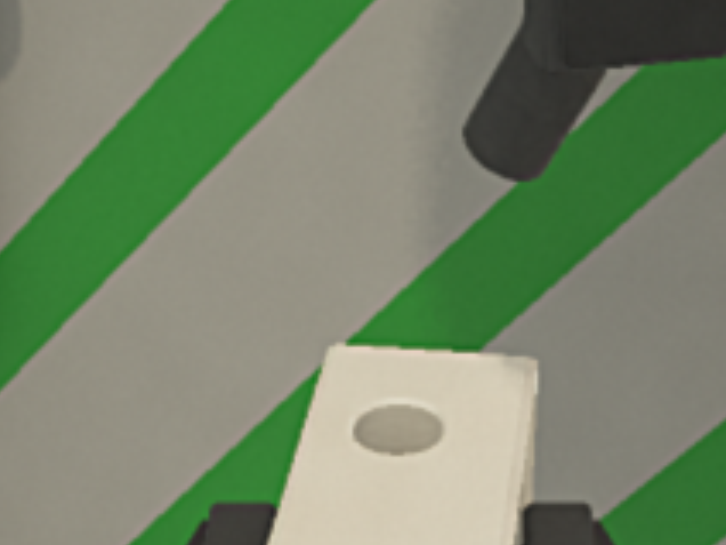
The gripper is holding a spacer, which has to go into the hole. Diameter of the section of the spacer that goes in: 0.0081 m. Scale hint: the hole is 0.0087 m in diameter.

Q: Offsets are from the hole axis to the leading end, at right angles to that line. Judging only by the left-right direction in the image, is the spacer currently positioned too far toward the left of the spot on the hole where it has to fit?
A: No
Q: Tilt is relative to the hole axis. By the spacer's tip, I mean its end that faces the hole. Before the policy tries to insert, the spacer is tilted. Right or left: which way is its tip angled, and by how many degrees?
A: Left, 23 degrees
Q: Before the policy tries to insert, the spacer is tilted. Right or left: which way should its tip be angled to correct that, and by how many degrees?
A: Right, 23 degrees
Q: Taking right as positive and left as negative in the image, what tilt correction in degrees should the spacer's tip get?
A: 23°
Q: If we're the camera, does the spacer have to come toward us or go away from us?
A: toward us
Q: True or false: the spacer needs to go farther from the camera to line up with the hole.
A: False
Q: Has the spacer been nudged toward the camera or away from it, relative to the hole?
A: Away from it
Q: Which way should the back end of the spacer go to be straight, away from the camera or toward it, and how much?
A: Away from the camera, 17 degrees.
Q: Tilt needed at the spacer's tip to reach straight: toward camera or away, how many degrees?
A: Toward, 17°
